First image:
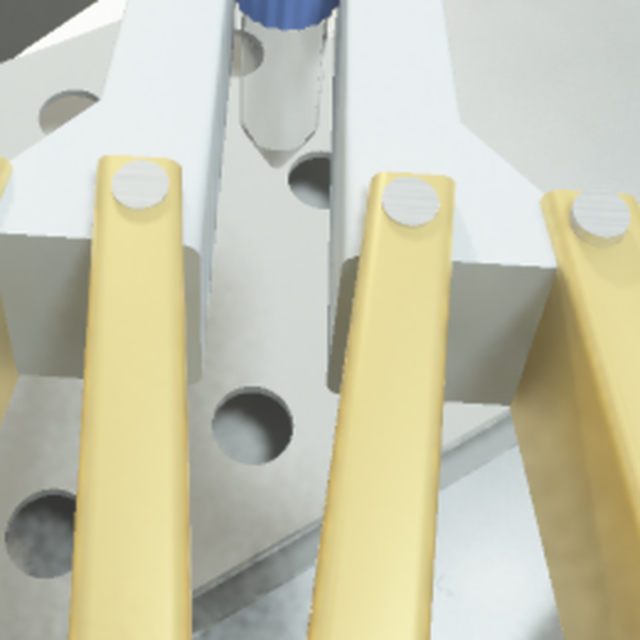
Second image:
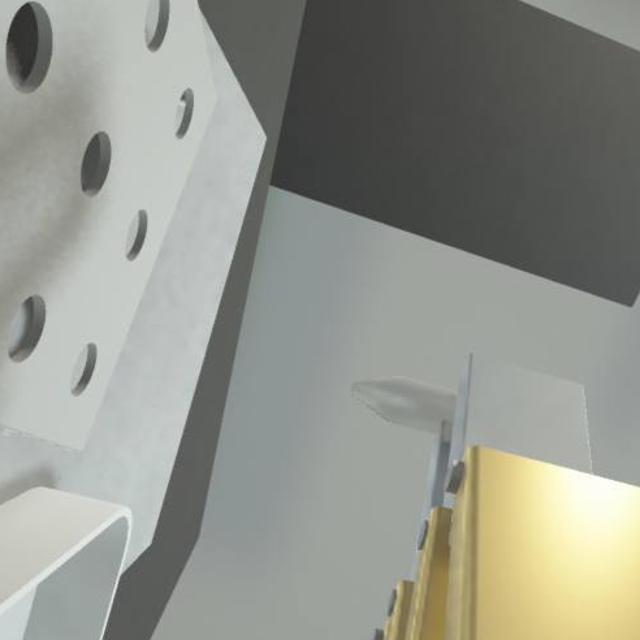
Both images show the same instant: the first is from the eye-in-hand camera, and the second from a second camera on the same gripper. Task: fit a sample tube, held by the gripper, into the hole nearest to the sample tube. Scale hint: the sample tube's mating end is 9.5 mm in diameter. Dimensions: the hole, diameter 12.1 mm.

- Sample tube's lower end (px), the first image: (276, 160)
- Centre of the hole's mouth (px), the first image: (252, 424)
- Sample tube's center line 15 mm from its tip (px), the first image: (281, 83)
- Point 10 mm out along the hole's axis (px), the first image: (256, 392)
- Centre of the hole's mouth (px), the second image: (27, 328)
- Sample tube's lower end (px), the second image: (351, 387)
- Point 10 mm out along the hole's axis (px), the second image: (89, 346)
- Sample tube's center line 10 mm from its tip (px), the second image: (402, 401)
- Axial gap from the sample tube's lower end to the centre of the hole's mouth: 54.6 mm
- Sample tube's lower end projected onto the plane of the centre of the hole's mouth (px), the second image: (50, 301)
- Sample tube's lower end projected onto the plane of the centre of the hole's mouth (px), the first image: (254, 376)

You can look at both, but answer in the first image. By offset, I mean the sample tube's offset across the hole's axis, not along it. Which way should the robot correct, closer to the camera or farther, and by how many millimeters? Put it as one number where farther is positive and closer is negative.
-7.6 mm

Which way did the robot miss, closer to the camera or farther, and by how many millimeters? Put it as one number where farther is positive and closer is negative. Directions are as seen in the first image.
+7.6 mm

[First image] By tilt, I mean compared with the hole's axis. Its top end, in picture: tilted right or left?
left

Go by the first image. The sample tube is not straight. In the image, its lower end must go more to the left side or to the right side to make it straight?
left
